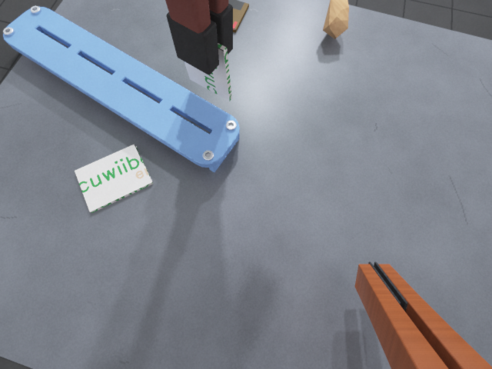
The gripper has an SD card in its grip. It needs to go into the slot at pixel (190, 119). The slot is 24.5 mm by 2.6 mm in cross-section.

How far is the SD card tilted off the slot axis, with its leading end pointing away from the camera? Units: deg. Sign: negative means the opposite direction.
+1
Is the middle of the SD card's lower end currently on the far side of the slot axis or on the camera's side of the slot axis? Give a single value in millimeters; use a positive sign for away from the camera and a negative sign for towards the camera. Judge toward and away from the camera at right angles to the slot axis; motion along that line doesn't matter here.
+12
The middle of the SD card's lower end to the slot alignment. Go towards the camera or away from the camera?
towards
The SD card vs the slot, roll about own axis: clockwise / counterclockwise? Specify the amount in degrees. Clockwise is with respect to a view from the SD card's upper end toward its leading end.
1° counterclockwise
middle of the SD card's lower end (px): x=210, y=88
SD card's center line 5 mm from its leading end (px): x=209, y=82
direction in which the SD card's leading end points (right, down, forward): [0.01, 0.28, 0.96]
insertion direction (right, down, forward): [-0.02, 0.31, 0.95]
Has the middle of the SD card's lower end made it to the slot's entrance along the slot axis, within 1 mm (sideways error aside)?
no
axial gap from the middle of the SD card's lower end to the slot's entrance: 5 mm
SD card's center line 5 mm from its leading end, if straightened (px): x=209, y=82
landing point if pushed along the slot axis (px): x=211, y=95
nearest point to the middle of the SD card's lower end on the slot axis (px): x=189, y=114
